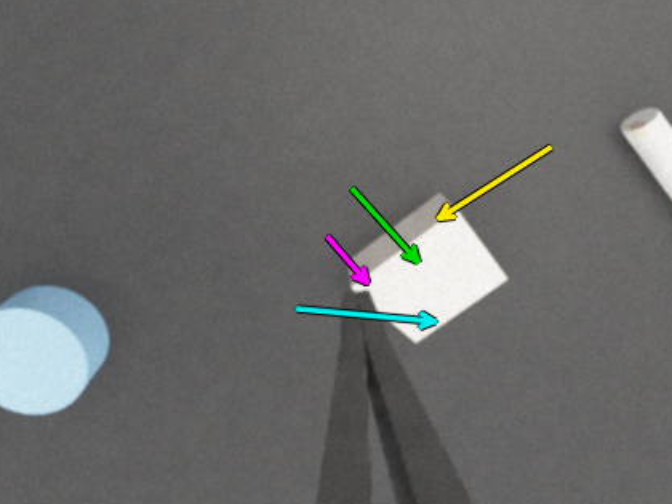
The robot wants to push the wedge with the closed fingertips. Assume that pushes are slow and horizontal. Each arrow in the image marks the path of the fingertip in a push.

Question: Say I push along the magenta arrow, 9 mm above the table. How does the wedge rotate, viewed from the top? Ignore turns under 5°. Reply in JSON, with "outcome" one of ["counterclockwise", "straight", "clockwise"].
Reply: {"outcome": "counterclockwise"}
